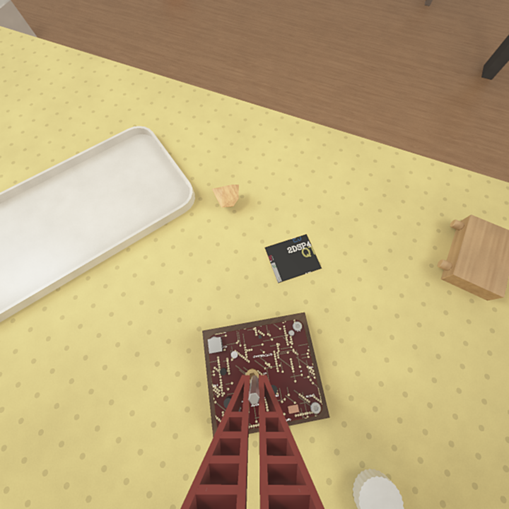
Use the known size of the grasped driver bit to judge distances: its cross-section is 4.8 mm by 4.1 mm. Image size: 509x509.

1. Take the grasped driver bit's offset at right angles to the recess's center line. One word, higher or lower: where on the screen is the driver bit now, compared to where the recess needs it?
higher
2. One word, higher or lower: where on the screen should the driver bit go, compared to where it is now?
lower
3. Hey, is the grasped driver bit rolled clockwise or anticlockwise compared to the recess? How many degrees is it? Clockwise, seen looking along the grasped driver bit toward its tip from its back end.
Unclear from this view: somewhere between 15° clockwise and 20° anticlockwise. I'd look again from closer, or from another side.
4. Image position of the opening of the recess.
(252, 376)
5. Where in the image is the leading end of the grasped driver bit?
(254, 379)
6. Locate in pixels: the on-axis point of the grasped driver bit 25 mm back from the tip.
(254, 385)
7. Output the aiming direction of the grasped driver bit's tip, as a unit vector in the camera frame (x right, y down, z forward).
[0.01, 0.32, 0.95]
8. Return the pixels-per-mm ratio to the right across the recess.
1.4
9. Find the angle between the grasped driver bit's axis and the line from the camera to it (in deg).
7
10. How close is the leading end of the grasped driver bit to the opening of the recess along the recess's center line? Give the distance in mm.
Hard to tell when looking along the axis: roughly 19 to 40 mm. A side view would help.
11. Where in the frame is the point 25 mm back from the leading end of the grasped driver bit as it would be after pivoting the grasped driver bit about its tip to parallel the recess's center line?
(254, 384)
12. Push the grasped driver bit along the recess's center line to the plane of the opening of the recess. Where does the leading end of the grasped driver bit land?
(254, 374)
